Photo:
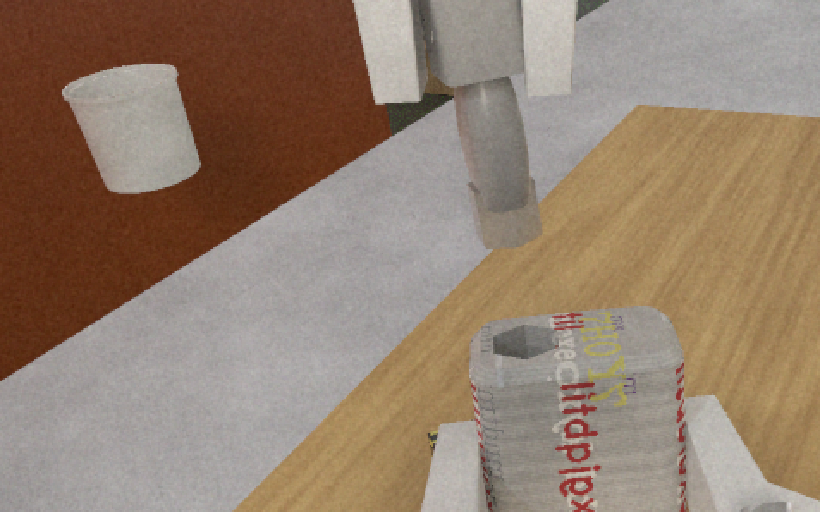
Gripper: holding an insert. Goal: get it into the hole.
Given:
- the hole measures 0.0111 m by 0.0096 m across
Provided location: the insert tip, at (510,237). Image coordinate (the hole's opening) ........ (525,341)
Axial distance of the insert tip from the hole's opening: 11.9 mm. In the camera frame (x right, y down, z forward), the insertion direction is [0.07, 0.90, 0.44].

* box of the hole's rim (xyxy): [493, 325, 558, 358]
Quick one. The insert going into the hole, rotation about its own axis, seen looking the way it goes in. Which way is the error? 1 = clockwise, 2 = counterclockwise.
2
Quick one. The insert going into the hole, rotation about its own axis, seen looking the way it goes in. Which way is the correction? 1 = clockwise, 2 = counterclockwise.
1
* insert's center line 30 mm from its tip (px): (474,39)
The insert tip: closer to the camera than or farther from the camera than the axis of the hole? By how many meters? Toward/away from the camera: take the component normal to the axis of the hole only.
farther, 0.0125 m
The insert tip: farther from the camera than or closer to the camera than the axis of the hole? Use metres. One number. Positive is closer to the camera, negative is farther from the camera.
-0.0125
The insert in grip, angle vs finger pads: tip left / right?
right
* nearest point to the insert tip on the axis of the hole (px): (517,268)
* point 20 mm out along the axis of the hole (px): (512,214)
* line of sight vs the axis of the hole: 62°
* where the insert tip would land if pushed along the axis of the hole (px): (517,305)
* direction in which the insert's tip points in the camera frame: [0.14, 0.89, 0.44]
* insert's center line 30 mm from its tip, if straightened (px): (488,37)
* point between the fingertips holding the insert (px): (474,87)
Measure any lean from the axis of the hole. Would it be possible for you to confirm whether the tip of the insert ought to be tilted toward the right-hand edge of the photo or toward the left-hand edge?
It ought to be tilted toward the left-hand edge.
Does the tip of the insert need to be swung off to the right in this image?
No.
